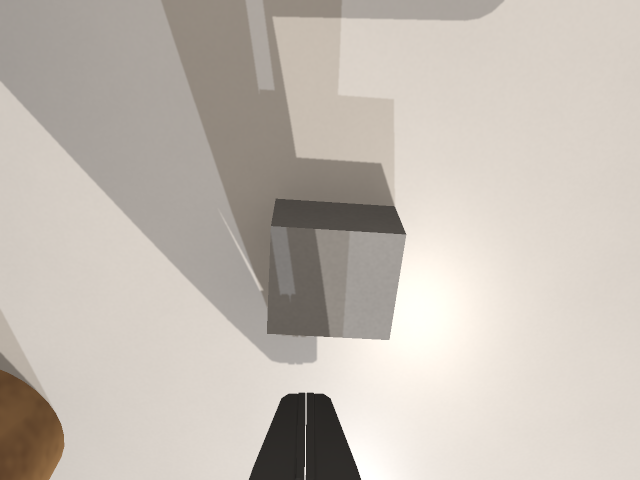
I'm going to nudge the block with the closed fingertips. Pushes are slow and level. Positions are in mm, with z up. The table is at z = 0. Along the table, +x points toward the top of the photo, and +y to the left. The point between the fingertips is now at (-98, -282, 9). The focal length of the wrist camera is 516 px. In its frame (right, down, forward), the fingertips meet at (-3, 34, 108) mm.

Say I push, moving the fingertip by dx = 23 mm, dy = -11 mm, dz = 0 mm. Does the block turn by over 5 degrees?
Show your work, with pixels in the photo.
The push goes from (306, 402) to (364, 306).
In the photo, it goes mostly up.
The center of mass is at (332, 268). Projected to the push's height, it's at (332, 274).
The push's line passes right of the center of mass.
Pushing up, right of the center of mass, turns it counterclockwise.
Answer: Yes.
